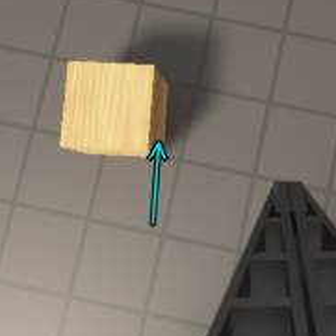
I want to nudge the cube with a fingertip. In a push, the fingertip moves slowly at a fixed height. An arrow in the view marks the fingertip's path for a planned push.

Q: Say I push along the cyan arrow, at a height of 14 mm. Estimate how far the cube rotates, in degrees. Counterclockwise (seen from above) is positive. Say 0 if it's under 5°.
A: 14

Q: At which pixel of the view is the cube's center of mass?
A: (118, 112)

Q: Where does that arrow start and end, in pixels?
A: From (152, 224) to (158, 143)
